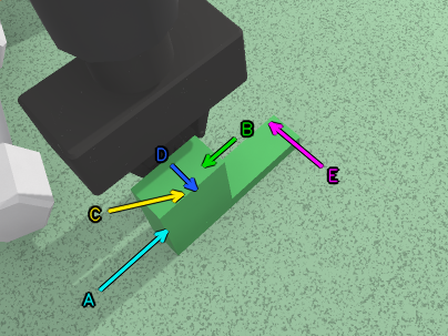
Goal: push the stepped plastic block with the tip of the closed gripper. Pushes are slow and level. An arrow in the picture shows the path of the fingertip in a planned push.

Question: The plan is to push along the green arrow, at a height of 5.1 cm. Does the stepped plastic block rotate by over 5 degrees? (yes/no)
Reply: no
